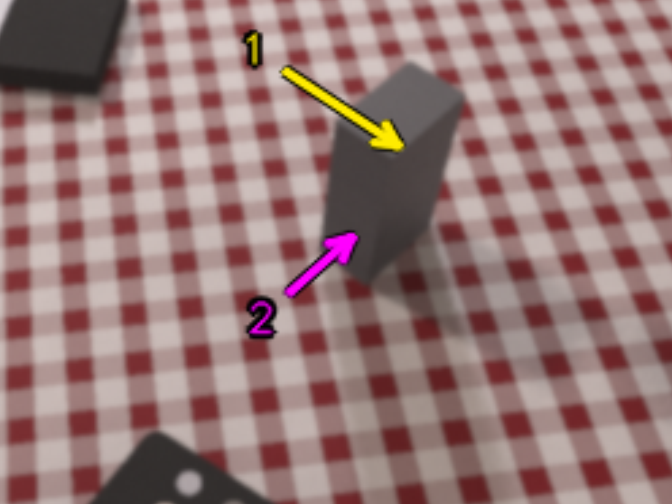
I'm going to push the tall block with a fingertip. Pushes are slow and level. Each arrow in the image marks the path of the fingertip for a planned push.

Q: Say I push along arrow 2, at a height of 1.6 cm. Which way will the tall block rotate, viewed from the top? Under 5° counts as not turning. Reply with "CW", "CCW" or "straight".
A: straight
